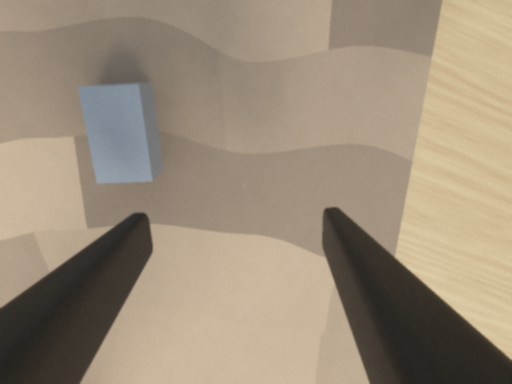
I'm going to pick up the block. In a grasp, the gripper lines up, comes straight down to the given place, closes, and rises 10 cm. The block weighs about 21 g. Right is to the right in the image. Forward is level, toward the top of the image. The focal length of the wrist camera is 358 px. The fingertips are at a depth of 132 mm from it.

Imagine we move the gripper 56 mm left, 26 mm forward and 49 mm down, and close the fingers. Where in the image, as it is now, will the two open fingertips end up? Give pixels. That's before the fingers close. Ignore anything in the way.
(57, 137) and (189, 133)

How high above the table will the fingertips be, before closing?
11 mm

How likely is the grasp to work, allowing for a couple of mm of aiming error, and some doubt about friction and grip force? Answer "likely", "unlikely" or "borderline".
likely
